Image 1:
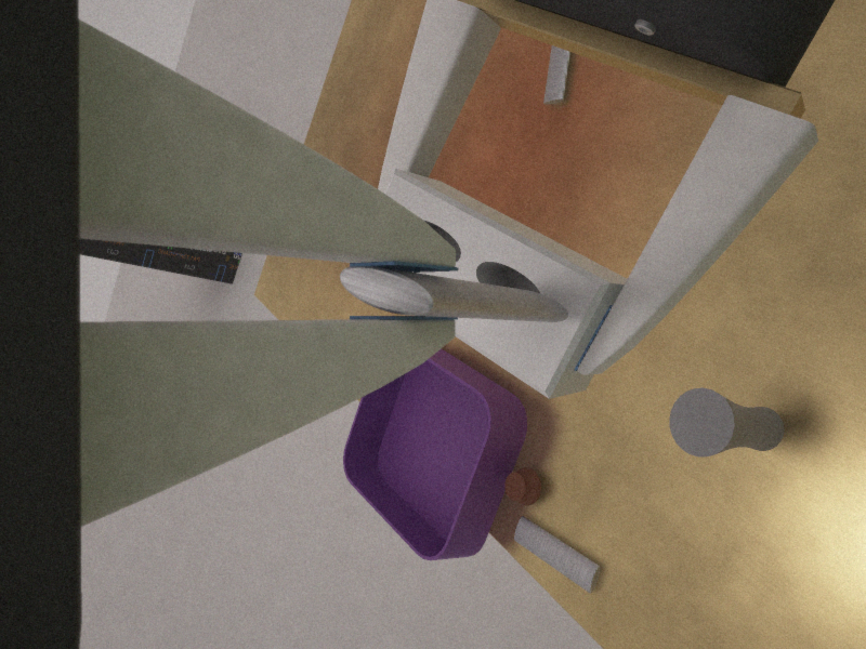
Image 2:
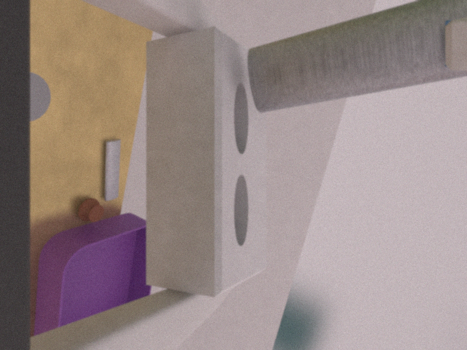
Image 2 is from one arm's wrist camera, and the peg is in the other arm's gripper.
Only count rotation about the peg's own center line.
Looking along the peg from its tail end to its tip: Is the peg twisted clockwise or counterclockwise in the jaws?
clockwise
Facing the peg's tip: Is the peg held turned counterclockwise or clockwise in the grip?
counterclockwise
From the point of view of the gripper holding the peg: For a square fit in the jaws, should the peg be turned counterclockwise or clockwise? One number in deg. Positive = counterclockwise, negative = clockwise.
16
